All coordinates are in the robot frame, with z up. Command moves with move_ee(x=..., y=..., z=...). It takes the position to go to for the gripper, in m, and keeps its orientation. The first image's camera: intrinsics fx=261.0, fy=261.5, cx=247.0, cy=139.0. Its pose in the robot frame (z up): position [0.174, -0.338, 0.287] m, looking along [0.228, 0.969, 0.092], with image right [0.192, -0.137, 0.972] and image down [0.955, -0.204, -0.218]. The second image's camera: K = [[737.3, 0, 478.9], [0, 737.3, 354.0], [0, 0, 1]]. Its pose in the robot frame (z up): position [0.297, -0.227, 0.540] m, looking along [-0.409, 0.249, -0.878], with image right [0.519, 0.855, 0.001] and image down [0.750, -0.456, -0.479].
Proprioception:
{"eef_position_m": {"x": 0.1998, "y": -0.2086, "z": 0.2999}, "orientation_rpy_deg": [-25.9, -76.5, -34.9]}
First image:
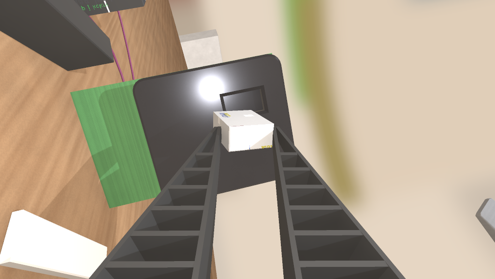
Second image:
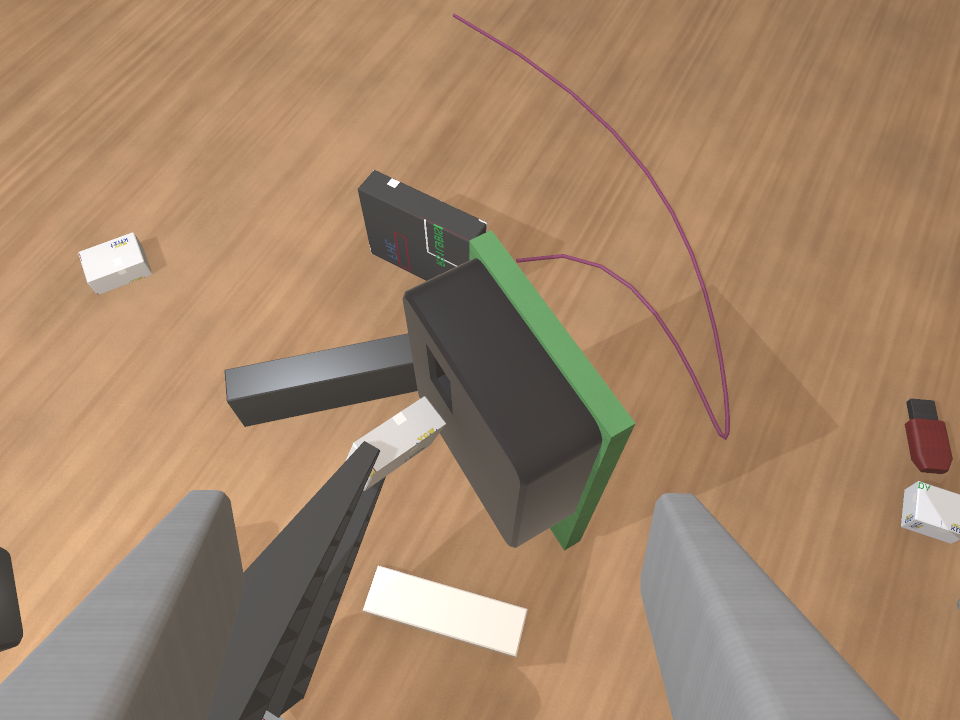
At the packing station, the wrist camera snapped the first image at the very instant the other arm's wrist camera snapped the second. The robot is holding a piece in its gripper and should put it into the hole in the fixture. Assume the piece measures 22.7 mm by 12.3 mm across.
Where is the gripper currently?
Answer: {"x": 0.1998, "y": -0.2086, "z": 0.2999}

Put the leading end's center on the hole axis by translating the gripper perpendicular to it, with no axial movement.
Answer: move_ee(x=0.1923, y=-0.2085, z=0.3100)
